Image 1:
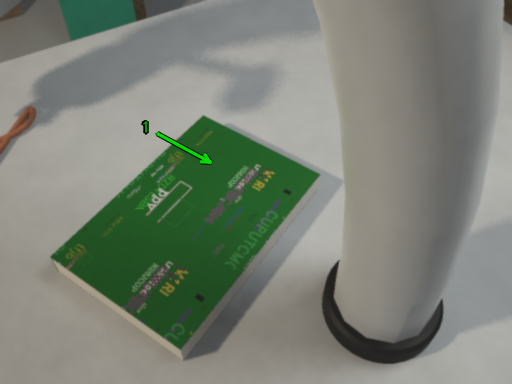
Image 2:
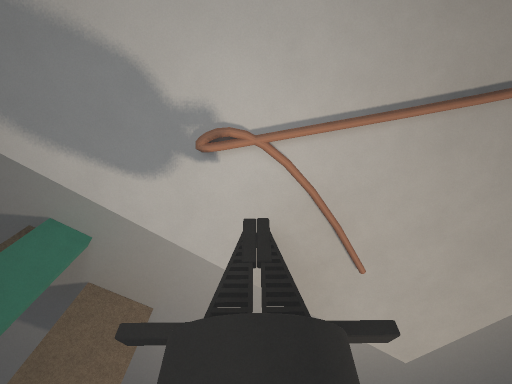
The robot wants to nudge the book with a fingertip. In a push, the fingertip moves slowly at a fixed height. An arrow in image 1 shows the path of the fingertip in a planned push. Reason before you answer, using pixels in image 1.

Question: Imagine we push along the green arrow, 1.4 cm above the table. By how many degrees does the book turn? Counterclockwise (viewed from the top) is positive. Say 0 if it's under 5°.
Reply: Center of mass: (194, 220)
Path: (157, 133) to (210, 162)
Looking along the push, its line passes 5.8 cm left of the center of mass.
Pushing on the left turns it clockwise.
Answer: -16
